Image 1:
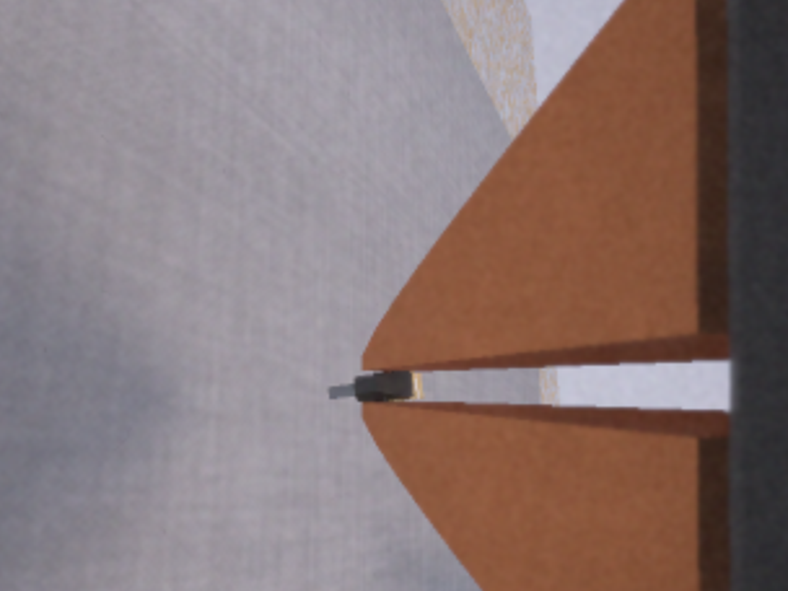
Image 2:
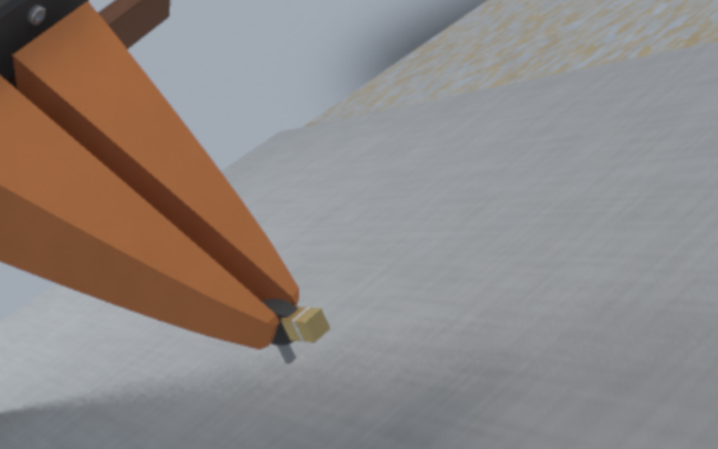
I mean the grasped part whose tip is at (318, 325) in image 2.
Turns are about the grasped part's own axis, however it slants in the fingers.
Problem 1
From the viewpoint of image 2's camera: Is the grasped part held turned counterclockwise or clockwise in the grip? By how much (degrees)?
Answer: 7° clockwise
